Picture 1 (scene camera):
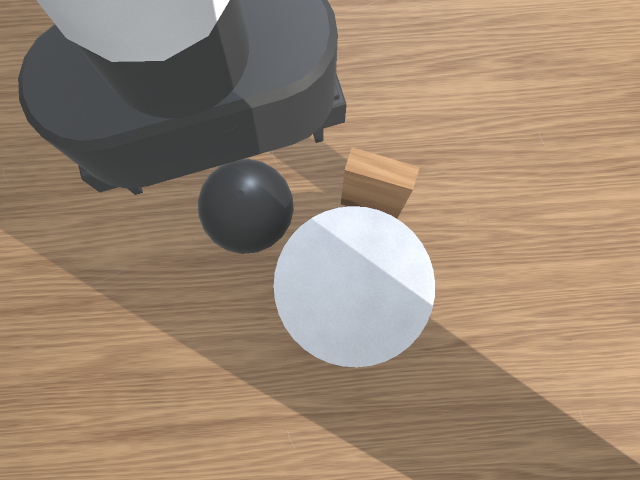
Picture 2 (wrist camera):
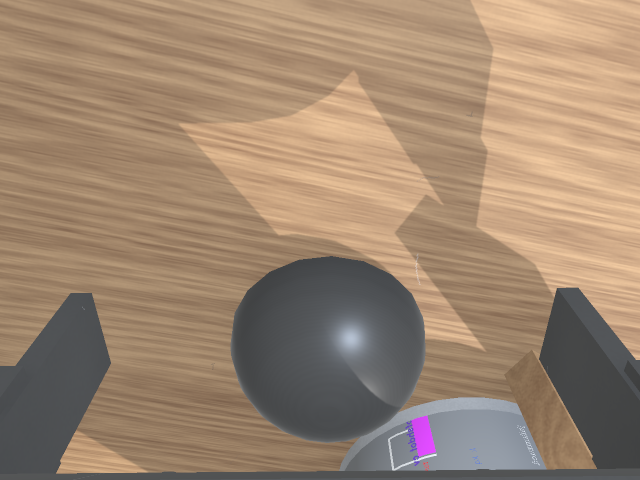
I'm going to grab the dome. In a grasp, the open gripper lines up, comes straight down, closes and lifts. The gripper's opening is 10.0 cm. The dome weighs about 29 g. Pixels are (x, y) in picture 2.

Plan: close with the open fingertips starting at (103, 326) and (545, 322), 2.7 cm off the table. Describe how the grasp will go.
The fingers miss it, and close on air.
